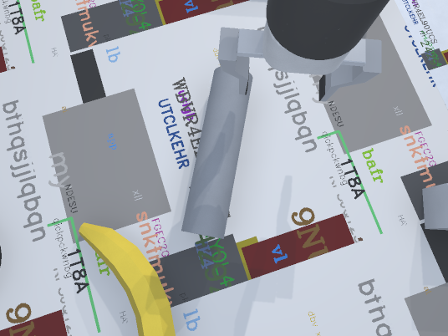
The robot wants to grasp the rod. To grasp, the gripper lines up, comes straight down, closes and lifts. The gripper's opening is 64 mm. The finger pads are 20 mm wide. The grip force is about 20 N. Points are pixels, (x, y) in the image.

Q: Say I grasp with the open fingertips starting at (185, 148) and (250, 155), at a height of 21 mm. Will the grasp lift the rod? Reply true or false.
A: true
